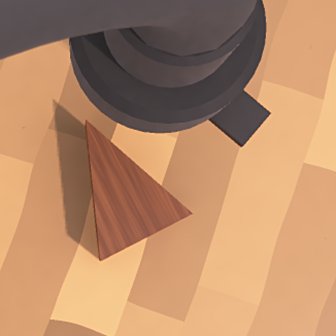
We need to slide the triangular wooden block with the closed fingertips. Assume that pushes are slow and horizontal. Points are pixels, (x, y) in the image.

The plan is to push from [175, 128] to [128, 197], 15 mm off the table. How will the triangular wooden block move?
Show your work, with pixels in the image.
In the image, it goes mostly down.
The center of mass is at [124, 198].
The push's line passes through the center of mass.
Pushing down, through the center of mass, slides it with almost no turn.
Answer: It slides along with almost no turn.
